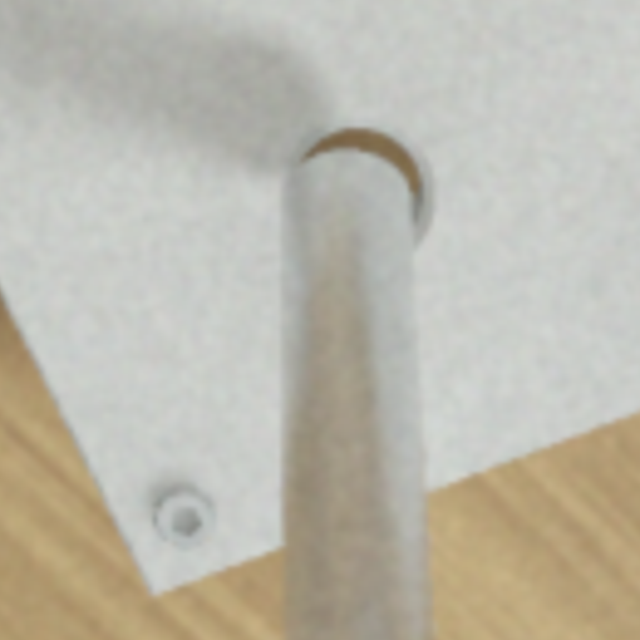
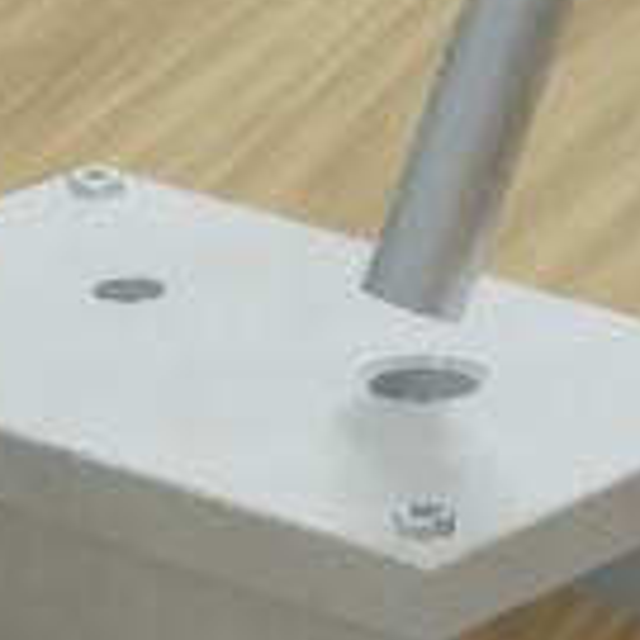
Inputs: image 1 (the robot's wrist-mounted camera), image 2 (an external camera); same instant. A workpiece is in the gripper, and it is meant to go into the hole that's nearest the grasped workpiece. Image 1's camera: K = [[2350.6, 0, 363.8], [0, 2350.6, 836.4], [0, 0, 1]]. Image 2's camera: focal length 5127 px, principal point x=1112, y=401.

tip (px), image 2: x=410, y=304
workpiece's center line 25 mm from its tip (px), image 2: x=510, y=25
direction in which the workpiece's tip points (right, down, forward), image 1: [-0.02, -0.81, 0.58]
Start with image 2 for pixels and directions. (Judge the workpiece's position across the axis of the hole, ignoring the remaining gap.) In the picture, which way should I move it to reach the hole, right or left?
right
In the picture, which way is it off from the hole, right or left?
left
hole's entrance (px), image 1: x=357, y=197
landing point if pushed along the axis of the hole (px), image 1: x=346, y=175
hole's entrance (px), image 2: x=423, y=377
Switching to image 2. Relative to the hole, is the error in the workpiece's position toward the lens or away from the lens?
Toward the lens
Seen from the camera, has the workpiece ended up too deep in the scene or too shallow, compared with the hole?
Too shallow
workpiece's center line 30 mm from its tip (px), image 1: x=355, y=523
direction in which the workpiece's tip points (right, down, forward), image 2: [-0.35, 0.93, 0.10]
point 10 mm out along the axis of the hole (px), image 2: x=422, y=266
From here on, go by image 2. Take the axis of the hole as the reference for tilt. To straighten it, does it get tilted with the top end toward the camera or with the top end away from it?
Top toward
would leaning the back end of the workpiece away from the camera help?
no
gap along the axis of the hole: 7.1 mm
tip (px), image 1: x=345, y=204
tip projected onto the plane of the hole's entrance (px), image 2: x=411, y=383
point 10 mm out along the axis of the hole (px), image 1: x=357, y=238
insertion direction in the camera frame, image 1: [0.00, -0.51, 0.86]
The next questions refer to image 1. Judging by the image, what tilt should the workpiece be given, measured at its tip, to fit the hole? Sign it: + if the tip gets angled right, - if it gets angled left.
2°
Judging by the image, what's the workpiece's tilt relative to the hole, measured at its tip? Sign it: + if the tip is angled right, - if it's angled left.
-2°
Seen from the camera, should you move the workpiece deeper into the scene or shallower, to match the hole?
Deeper
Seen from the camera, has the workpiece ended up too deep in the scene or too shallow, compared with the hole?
Too shallow
